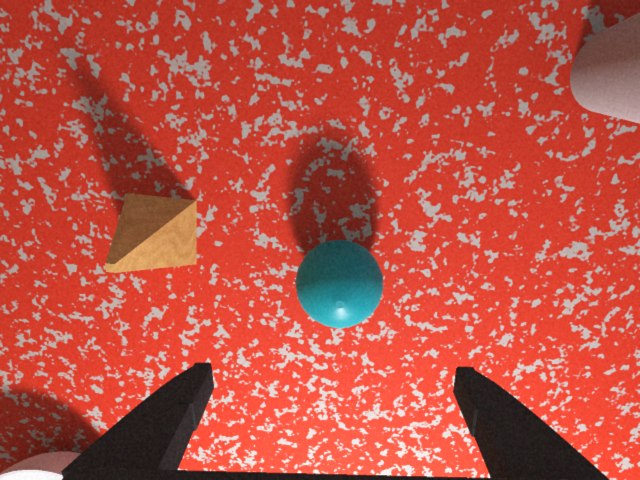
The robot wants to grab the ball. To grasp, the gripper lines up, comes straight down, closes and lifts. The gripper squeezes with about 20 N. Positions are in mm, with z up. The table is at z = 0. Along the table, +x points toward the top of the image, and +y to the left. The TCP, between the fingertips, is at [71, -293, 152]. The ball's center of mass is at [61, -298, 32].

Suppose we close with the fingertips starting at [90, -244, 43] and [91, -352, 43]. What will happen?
It slips out as the fingers close.
